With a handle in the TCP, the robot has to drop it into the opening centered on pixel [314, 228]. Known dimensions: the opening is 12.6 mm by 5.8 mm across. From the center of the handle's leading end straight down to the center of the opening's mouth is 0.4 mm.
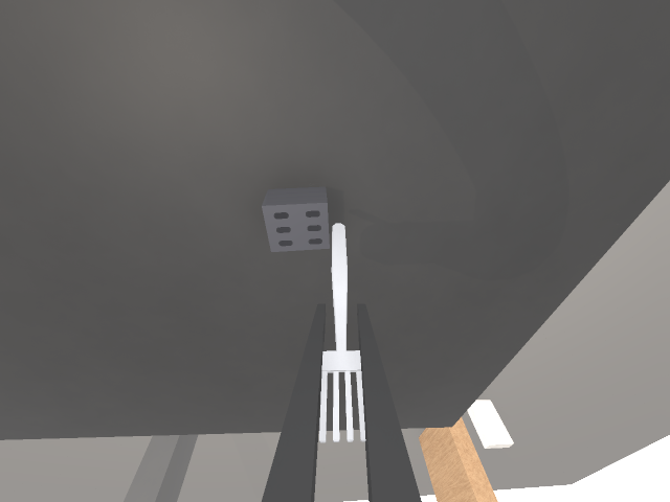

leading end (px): (338, 224)
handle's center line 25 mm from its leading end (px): (338, 241)
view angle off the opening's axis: 29°
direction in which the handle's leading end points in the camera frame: [-0.02, -0.62, 0.79]
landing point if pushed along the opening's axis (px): (338, 224)
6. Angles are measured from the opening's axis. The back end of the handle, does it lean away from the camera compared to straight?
Yes
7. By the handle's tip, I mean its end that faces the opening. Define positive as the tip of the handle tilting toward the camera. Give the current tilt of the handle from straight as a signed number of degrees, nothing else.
3
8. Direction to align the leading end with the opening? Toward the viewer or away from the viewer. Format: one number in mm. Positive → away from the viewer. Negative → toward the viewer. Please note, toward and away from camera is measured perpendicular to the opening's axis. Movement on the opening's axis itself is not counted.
1.7
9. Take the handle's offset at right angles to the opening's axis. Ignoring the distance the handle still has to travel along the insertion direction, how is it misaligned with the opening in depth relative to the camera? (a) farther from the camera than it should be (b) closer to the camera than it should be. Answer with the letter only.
b
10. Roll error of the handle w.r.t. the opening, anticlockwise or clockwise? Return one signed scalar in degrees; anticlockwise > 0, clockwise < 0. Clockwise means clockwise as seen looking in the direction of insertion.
-1
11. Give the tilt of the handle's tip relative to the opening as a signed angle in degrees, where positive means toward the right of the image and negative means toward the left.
+4°
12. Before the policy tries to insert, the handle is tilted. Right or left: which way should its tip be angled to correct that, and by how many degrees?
Left, 4 degrees
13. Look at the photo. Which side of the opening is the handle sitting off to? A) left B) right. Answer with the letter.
B
